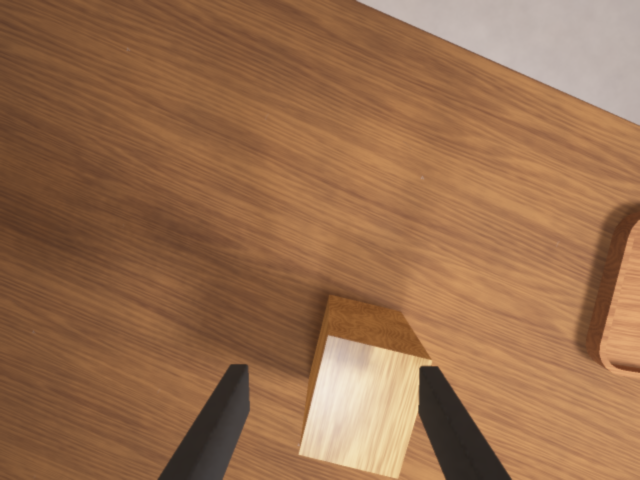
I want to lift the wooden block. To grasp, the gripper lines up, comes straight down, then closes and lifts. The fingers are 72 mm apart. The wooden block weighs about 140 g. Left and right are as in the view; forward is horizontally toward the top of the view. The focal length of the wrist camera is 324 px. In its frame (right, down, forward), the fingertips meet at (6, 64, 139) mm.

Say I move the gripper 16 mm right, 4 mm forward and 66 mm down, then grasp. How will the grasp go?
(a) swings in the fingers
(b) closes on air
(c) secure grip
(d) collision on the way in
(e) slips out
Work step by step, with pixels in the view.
Open fingertips: (301, 323) and (416, 323)
Their height above the table: 24 mm
Way in: clear.
The fingers overlap it by 47 mm from their tips.
Width at the pads: 54 mm
Once gripped, the pads press on it about 5° from head-on.
Weight: about 140 g
Center of mass: (358, 371), 27 mm horizontally from the middle of where it's gripped
The pads can hold that.
Answer: c

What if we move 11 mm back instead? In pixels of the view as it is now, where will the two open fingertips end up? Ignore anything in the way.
(250, 410) and (417, 412)

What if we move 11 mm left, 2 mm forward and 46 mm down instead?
(251, 337) and (377, 338)

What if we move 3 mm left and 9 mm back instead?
(243, 406) and (410, 408)

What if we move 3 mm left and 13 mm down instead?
(251, 372) and (404, 373)

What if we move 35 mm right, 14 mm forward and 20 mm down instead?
(330, 339) and (481, 340)

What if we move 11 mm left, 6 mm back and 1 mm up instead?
(224, 401) and (391, 404)

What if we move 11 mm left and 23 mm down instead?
(238, 361) and (382, 362)
